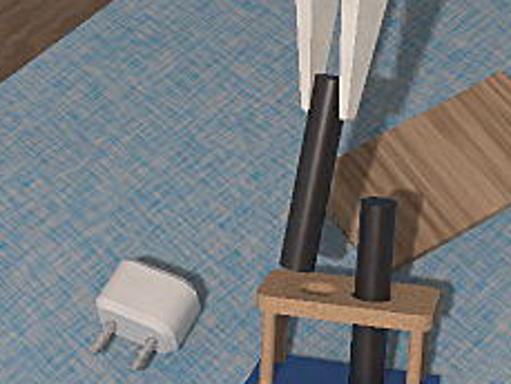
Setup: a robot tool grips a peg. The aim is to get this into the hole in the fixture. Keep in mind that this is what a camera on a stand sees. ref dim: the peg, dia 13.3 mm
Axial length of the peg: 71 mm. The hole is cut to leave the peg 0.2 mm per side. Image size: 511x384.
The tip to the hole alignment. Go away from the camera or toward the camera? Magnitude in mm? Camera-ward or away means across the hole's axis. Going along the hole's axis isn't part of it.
Unclear from this view: somewhere between 3.0 mm away and 15.0 mm away. I'd look again from closer, or from another side.
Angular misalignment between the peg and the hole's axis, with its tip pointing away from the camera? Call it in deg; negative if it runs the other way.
-2
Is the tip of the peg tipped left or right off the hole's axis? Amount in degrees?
left, 7°
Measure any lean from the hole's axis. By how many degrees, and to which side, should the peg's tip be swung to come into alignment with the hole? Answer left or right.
7 degrees, right
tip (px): [296, 267]
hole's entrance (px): [318, 288]
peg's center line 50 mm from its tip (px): [322, 135]
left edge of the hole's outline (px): [300, 287]
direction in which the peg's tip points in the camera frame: [-0.18, 0.97, 0.15]
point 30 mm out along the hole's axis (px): [323, 211]
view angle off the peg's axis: 75°
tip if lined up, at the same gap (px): [320, 261]
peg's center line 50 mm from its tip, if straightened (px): [304, 133]
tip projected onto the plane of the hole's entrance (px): [295, 294]
